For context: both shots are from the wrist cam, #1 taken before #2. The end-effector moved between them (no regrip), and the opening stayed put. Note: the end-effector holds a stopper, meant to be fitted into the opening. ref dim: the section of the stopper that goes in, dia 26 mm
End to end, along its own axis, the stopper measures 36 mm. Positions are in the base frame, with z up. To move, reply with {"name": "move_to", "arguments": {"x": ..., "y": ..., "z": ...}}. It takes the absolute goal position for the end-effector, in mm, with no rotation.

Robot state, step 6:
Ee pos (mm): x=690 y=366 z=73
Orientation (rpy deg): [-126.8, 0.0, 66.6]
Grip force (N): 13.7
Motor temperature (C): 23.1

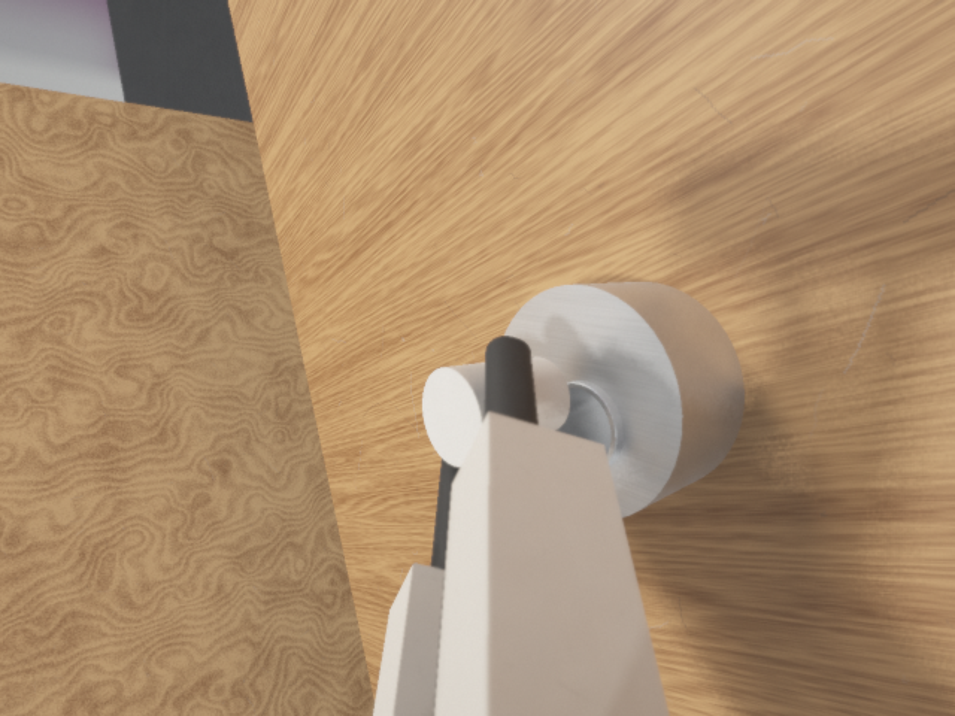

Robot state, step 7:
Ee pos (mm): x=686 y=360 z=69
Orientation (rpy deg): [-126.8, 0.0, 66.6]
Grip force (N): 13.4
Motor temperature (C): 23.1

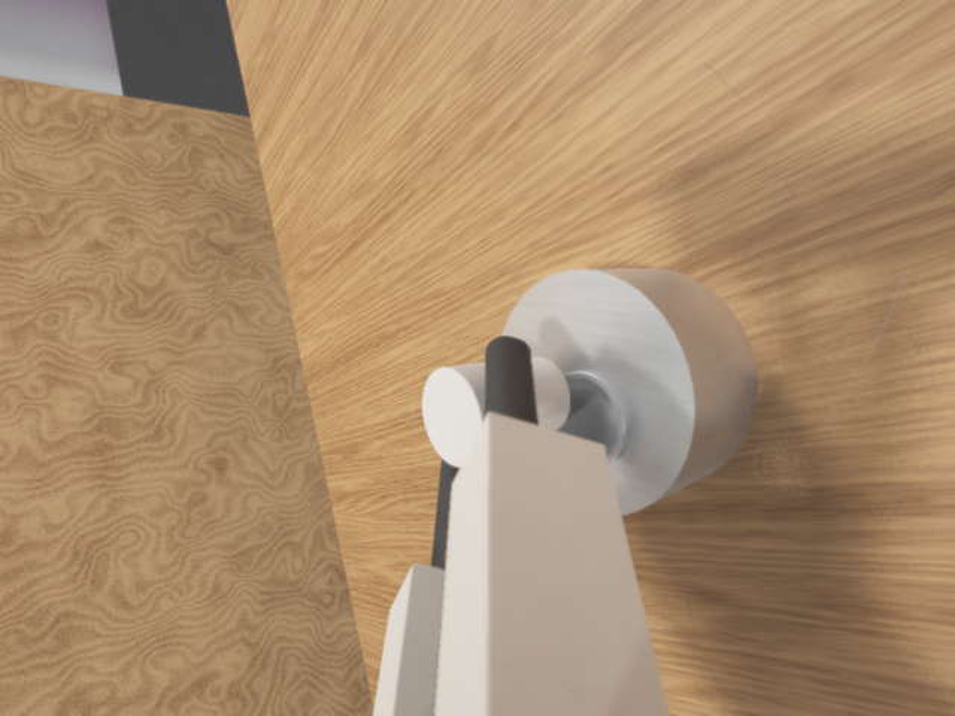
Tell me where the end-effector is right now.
x=686 y=360 z=69
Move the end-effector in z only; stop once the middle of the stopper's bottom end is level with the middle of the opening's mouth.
{"name": "move_to", "arguments": {"x": 686, "y": 360, "z": 64}}
